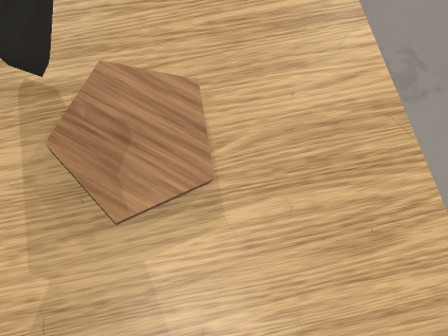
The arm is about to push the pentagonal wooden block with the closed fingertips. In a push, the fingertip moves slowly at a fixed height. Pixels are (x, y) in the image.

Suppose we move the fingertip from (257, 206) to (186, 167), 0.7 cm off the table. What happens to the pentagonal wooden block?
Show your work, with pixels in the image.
In the image, it goes mostly left.
The center of mass is at (134, 138).
The push's line passes through the center of mass.
Pushing left, through the center of mass, slides it with almost no turn.
Answer: It slides along with almost no turn.
